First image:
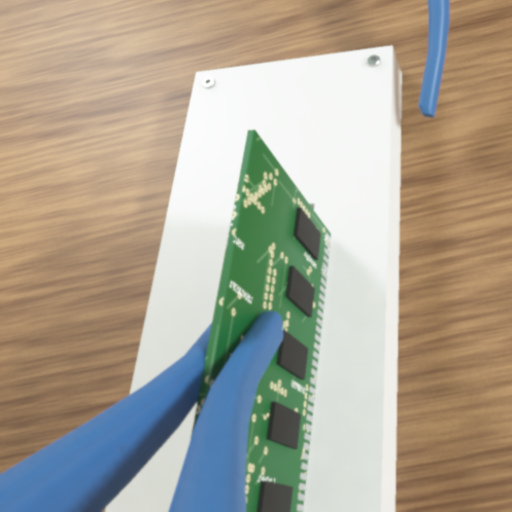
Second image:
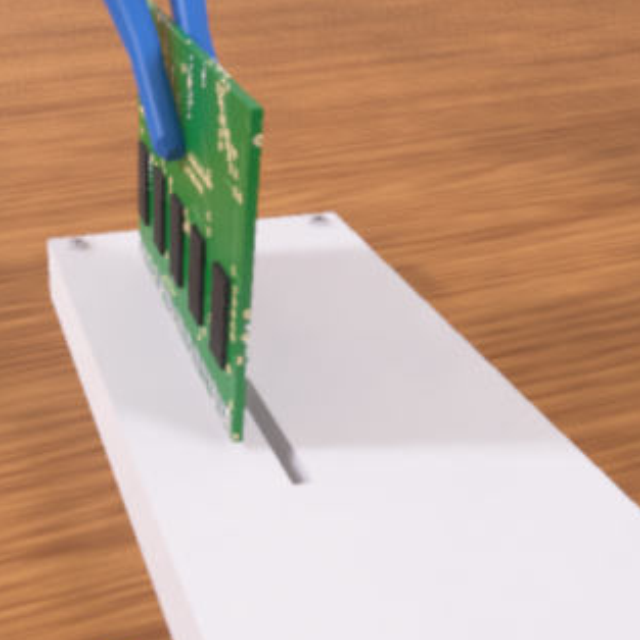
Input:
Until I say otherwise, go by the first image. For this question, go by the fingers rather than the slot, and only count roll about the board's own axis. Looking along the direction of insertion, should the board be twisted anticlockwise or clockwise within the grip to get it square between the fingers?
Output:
anticlockwise
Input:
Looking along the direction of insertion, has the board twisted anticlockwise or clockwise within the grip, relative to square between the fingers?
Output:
clockwise
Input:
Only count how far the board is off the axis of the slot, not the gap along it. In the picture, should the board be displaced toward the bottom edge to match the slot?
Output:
No
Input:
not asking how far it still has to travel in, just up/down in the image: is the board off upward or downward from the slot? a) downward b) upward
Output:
a
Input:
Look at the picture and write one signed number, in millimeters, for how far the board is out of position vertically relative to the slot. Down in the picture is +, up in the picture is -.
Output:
+9.5 mm
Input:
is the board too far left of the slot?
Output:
no
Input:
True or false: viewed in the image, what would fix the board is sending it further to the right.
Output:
False
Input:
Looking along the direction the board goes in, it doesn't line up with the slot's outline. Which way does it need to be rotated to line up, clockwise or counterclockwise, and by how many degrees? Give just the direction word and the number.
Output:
counterclockwise 2
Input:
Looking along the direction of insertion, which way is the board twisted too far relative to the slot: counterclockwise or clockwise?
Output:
clockwise
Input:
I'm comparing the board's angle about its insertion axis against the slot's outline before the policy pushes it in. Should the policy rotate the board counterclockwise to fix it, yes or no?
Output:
Yes.
